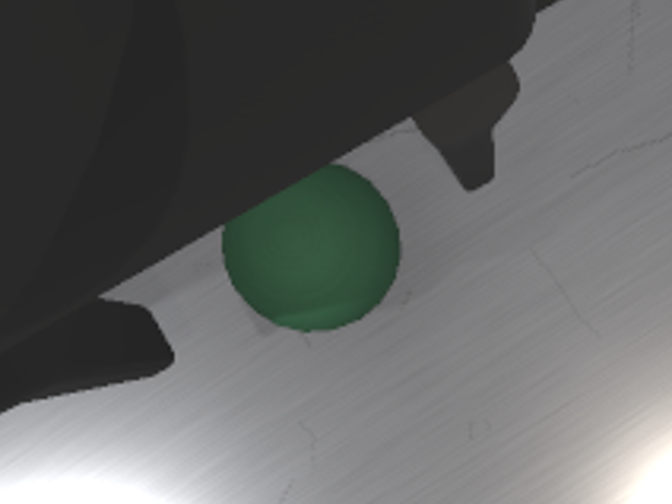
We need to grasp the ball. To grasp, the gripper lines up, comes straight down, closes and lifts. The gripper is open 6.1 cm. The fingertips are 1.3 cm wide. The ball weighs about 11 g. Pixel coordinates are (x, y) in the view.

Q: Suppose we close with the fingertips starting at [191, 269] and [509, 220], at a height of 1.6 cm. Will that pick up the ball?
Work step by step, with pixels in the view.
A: Way in: clear.
The fingers overlap it by 1.6 cm from their tips.
Width at the pads: 3.2 cm
Once gripped, the pads press on it head-on.
Weight: about 11 g
Center of mass: [313, 246], 0.1 cm horizontally from the middle of where it's gripped
The pads can hold that.
Answer: Yes
